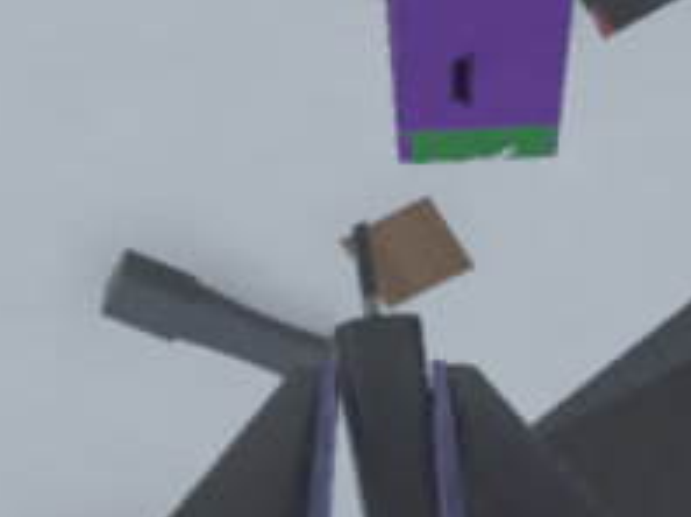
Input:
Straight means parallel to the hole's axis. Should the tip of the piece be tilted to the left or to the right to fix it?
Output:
The tip should be tilted to the right.
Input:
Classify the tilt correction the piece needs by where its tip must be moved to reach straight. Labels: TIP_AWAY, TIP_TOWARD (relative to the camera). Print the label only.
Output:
TIP_AWAY
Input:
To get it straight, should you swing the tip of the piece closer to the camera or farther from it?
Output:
farther
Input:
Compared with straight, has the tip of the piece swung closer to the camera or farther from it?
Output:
closer
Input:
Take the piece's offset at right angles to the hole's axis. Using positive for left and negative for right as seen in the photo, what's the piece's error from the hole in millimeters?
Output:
+11.6 mm
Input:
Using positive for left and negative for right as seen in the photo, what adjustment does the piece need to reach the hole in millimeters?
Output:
-11.6 mm
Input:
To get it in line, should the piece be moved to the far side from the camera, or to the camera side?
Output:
To the camera side, 6.2 mm.
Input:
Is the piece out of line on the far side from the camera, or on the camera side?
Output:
On the far side from the camera, 6.2 mm.
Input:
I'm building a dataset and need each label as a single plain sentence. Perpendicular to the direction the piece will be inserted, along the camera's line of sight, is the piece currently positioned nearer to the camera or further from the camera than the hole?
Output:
It is positioned further from the camera.
